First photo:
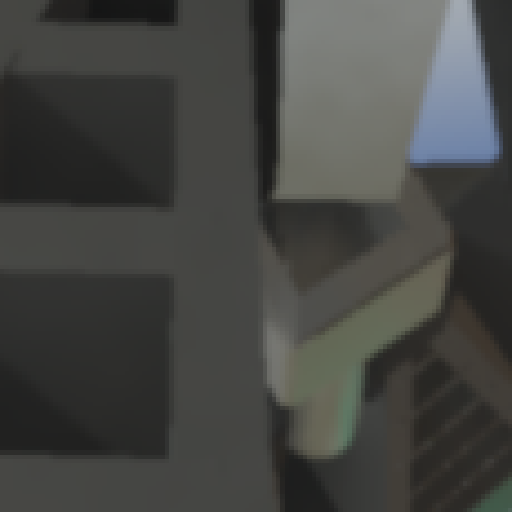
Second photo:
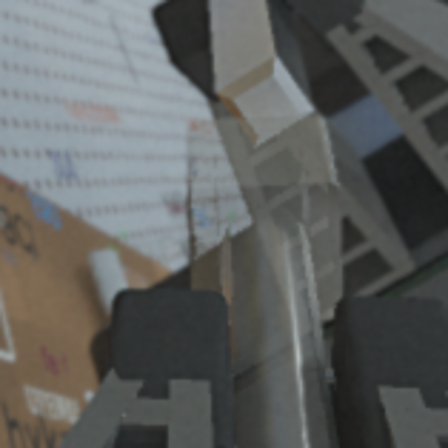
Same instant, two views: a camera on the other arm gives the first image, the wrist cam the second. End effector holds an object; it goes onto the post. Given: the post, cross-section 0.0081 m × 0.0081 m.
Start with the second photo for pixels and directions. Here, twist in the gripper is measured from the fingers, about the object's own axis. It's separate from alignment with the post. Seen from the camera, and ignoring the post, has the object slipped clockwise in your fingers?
No
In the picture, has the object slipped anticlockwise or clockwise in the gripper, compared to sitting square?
anticlockwise
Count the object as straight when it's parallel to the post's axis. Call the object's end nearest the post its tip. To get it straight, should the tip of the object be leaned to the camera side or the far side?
Lean it 2° to the far side.
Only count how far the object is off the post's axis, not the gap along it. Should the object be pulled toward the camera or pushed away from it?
pushed
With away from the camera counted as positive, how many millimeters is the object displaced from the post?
-1.4 mm
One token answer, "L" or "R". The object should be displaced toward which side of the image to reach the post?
R
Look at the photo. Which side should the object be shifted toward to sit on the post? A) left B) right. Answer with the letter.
B
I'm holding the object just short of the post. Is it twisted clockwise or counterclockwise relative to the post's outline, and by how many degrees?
Clockwise, 31 degrees.
